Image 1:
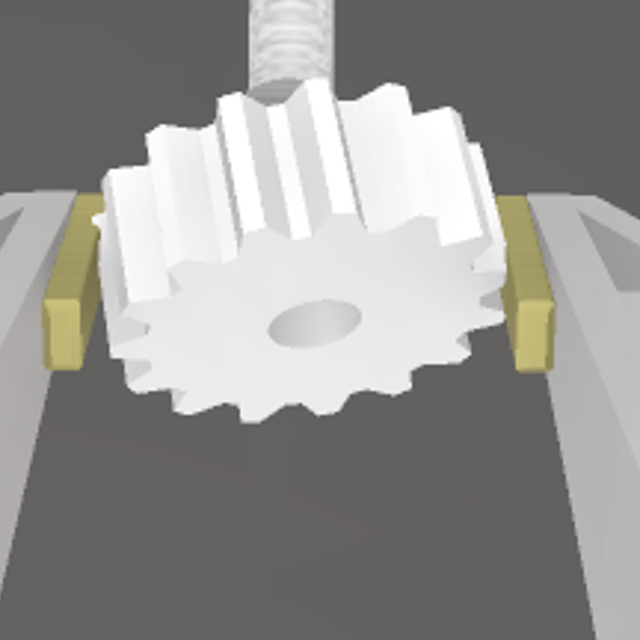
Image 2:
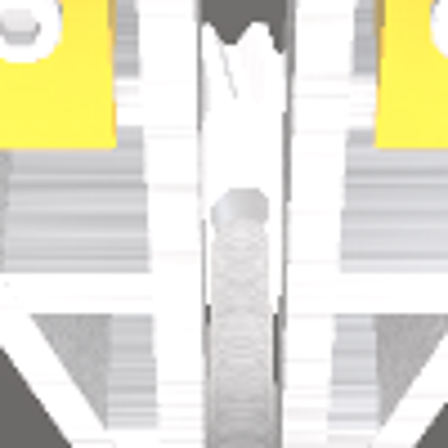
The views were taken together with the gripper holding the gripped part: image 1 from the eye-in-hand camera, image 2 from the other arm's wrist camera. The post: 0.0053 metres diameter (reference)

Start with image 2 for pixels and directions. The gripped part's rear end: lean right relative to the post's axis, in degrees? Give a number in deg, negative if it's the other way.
-10
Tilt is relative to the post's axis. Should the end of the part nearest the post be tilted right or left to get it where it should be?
left
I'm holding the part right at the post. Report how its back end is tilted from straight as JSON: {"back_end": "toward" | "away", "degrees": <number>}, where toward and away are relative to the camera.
{"back_end": "toward", "degrees": 13}
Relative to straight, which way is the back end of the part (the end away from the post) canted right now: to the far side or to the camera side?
Camera side
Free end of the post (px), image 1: [290, 95]
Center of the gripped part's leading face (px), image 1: [289, 196]
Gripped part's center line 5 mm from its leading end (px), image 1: [303, 265]
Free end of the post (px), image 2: [240, 247]
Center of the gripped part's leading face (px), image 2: [240, 212]
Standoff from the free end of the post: 6.7 mm
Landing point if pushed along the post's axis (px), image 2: [240, 248]
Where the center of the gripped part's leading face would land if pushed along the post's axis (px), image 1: [290, 96]
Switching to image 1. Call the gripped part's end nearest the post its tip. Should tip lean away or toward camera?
toward
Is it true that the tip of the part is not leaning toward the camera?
Yes
